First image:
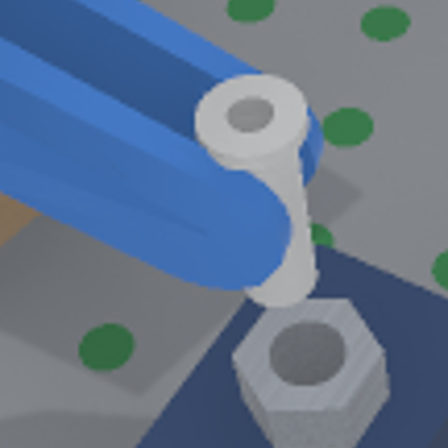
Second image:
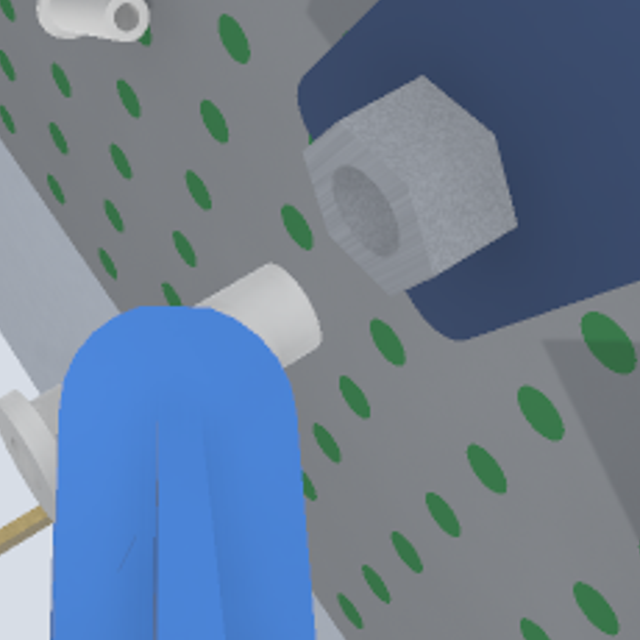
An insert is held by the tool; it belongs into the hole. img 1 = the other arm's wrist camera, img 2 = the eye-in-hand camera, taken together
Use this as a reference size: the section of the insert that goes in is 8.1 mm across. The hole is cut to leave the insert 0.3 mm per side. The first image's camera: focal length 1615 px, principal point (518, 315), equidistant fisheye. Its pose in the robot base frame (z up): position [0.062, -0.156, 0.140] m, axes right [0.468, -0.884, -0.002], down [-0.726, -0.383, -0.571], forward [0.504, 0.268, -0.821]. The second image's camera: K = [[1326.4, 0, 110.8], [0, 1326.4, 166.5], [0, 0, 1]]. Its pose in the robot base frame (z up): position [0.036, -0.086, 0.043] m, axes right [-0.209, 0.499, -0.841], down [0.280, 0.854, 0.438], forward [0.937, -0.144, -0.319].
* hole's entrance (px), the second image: (365, 211)
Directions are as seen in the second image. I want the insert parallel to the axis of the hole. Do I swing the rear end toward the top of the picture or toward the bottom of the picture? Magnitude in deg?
0°
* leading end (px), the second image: (291, 306)
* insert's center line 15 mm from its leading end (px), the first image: (263, 188)
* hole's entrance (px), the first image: (307, 353)
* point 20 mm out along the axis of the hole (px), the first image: (286, 245)
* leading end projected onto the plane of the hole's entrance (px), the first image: (289, 326)
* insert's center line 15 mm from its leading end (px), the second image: (142, 394)
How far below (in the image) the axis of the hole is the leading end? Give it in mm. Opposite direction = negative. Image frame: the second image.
4
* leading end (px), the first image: (279, 277)
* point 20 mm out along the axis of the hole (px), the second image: (171, 322)
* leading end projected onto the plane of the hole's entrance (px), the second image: (378, 254)
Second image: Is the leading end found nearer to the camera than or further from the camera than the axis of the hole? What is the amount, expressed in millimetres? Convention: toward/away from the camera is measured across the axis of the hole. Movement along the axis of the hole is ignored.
further, 2 mm
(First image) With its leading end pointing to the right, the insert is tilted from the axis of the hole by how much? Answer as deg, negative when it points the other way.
-1
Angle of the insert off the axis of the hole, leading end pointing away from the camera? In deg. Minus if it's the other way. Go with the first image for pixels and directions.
-1
